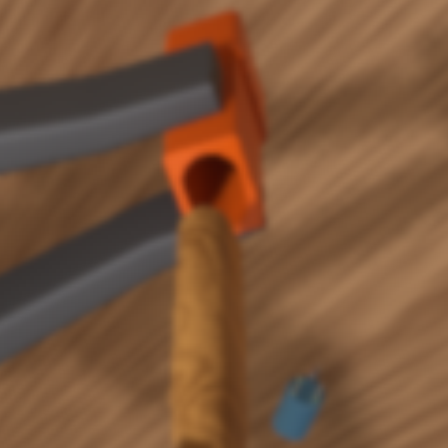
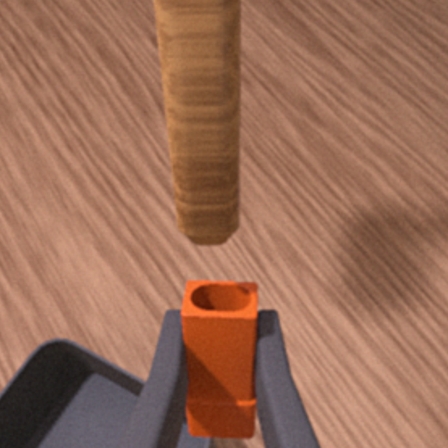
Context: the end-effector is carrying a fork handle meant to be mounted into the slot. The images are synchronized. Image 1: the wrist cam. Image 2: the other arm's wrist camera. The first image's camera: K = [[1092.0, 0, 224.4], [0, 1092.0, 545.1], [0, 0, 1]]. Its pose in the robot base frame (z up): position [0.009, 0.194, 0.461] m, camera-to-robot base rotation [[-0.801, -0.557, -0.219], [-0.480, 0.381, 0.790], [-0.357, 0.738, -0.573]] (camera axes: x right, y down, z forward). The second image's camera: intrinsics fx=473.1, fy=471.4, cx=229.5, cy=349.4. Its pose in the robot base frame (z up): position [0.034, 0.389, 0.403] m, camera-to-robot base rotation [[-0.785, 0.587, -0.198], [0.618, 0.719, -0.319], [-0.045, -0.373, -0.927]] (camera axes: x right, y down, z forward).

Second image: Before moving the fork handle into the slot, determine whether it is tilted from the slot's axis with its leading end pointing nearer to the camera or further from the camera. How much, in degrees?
0.4° nearer
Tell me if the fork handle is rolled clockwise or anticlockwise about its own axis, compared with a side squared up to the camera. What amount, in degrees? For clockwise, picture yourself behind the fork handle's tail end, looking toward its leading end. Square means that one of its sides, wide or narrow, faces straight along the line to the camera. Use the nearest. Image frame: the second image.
3.7° clockwise
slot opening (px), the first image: (215, 193)
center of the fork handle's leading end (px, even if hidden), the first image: (210, 233)
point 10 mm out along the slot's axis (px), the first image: (215, 220)
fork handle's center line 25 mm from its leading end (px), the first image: (210, 312)
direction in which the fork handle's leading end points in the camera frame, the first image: [-0.01, -0.72, 0.69]
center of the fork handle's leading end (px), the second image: (209, 238)
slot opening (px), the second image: (220, 297)
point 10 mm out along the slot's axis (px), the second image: (220, 267)
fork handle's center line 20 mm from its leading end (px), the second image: (205, 157)
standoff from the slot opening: 18.4 mm
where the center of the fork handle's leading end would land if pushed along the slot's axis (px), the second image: (211, 297)
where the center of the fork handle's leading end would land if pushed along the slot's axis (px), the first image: (211, 181)
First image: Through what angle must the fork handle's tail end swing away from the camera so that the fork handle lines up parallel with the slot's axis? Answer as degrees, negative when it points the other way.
+0.8
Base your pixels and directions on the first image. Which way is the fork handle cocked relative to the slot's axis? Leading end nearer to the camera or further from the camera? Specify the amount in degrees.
0.8° further
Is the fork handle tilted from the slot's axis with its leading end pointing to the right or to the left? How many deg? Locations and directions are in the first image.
0.1° left
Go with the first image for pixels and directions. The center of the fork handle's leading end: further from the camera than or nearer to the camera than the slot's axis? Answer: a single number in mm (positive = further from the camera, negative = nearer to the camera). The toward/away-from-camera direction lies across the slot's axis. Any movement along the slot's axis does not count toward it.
-2.4
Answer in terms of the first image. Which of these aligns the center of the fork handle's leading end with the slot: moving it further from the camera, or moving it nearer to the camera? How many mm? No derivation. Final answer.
2.4 mm further
